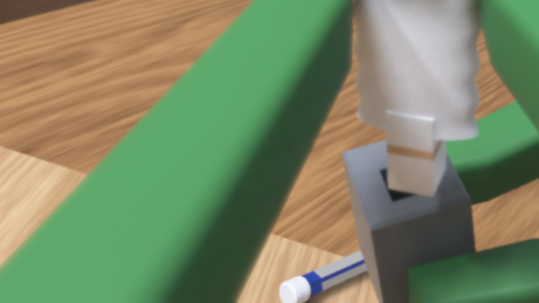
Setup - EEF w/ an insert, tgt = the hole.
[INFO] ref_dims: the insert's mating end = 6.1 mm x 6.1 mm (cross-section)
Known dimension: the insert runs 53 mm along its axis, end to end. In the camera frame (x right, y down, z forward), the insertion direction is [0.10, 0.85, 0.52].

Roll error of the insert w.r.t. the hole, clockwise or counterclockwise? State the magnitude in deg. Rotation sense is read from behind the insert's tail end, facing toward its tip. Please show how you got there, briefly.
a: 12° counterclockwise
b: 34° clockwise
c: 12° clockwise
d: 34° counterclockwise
Across its tip, its midline runs from (395, 175) to (439, 183)
Matched to the hole, that would run from (395, 183) to (439, 174)
So it's rolled about 34° clockwise
Answer: b
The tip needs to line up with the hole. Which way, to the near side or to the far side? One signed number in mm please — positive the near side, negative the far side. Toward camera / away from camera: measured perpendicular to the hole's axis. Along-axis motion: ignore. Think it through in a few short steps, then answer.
Tip at (417, 179), hole at (408, 179)
Gap along the axis ≈ 9.3 mm
Pushed straight in, it lands at (424, 228)
Its miss has a component of 51.4 px to the near side
Scale that way ≈ 5.21 px/mm
Offset = 51.4 / 5.21 = 9.9 mm
Answer: -9.9
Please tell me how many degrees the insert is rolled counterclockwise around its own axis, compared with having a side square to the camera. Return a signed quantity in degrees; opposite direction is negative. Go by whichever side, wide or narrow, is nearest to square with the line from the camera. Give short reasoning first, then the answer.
Across its tip, its midline runs from (395, 175) to (439, 183)
Square to the camera, that would run from (394, 179) to (440, 178)
So it's rolled about 18° clockwise
Answer: -18
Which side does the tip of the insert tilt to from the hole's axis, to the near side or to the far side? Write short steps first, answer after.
Tip at (417, 179)
20 mm back along its center line: (415, 47)
If it were straight, that would be at (401, 58)
The difference has a component of 9.7 px to the far side
At about 4.95 px/mm, that's 9.7 / 4.95 = 2.0 mm
Its tail end leans asin(2.0 / 20) = 6° that way, so its tip points to the near side
Answer: Near side
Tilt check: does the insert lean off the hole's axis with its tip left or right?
Left
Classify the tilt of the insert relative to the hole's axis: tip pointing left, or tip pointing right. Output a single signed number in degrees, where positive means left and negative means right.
+5
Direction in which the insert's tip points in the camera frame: [0.01, 0.90, 0.43]
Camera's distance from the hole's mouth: 14.3 cm
